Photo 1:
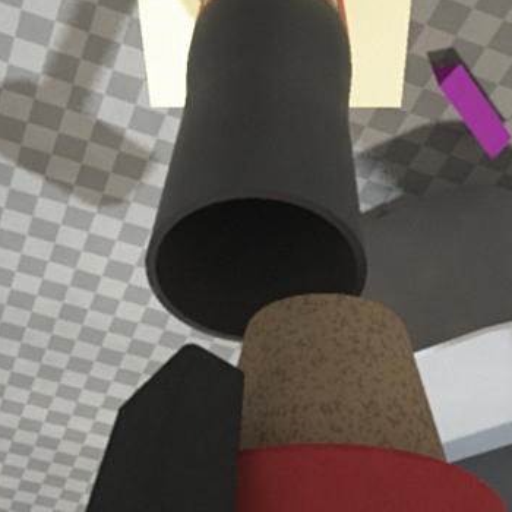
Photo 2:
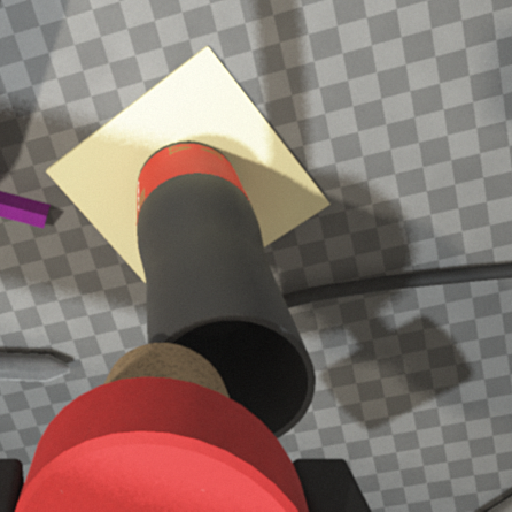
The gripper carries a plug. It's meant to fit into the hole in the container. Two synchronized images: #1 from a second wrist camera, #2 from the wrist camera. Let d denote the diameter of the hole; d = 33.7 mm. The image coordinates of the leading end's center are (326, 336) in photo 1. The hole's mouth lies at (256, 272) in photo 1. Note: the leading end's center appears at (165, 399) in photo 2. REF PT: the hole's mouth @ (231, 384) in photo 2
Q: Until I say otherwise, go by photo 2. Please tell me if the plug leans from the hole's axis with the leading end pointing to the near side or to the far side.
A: far side
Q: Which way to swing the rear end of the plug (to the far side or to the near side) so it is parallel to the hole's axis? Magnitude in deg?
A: 8° to the far side
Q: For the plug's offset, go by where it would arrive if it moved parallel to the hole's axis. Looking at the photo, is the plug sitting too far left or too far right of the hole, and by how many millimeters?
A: Too far left, 15 mm
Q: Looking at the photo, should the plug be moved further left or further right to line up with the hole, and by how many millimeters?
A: Further right, 15 mm
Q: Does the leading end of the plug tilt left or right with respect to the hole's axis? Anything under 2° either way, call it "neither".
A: right
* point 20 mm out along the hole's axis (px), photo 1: (247, 399)
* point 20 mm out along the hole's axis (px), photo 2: (251, 475)
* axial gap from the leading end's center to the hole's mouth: 5 mm
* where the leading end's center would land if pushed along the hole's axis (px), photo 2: (164, 382)
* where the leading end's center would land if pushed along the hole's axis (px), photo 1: (324, 310)
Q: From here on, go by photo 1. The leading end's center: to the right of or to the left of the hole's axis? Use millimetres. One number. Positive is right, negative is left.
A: 12
